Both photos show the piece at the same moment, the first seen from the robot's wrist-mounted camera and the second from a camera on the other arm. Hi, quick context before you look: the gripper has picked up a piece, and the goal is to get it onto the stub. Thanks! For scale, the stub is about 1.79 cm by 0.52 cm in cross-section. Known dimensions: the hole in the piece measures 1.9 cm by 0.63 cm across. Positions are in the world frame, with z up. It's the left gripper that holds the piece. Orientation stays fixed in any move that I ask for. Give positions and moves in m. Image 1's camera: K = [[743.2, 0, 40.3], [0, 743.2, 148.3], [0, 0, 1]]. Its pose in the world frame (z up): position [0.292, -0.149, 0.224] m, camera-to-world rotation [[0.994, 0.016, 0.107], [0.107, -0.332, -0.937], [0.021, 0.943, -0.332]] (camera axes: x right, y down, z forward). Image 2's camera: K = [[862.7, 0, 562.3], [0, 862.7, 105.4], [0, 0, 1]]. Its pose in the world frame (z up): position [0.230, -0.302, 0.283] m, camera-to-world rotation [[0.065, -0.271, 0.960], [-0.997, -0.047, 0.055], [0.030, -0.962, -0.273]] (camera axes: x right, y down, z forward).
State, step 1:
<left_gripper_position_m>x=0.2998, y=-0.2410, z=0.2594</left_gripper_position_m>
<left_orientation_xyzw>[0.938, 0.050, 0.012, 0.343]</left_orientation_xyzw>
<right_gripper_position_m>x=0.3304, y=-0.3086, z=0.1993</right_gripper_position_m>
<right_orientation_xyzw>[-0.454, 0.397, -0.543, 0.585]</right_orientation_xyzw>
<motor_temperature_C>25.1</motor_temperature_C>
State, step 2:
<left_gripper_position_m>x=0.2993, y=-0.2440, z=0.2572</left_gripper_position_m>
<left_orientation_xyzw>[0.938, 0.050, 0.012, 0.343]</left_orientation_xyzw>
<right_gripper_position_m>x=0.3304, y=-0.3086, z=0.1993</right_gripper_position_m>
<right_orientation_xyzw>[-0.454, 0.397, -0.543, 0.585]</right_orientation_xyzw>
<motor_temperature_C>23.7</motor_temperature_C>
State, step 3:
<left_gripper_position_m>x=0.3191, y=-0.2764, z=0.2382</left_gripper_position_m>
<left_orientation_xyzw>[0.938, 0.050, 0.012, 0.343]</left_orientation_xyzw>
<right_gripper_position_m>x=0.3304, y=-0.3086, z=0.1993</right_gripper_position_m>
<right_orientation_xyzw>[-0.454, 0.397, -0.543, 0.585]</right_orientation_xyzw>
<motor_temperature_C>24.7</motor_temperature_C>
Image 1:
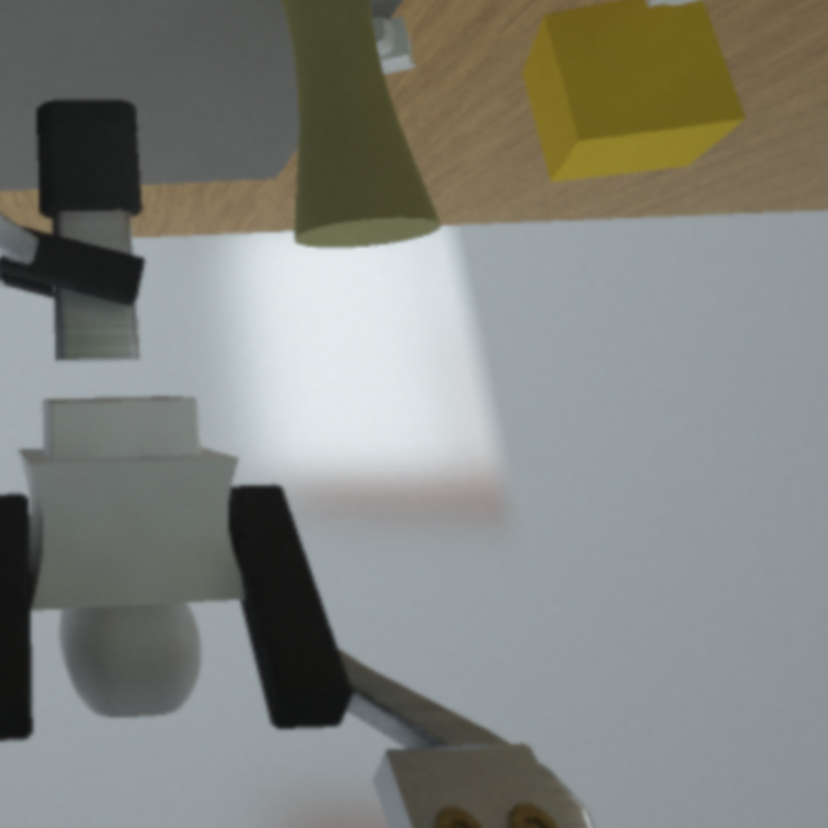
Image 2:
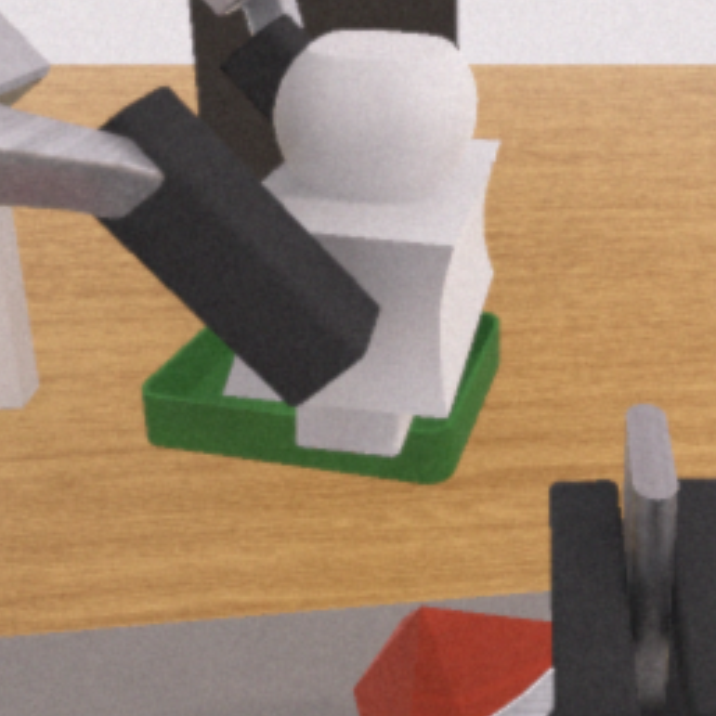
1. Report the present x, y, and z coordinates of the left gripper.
x=0.3191, y=-0.2764, z=0.2382
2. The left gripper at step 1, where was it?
x=0.2998, y=-0.2410, z=0.2594
